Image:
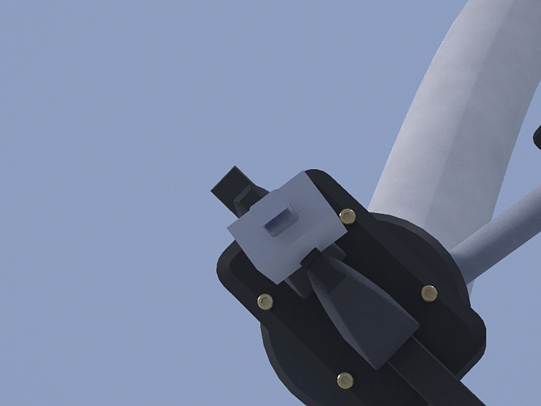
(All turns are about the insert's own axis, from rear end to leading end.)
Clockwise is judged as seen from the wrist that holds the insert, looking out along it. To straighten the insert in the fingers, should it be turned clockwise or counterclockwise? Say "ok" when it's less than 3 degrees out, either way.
Clockwise
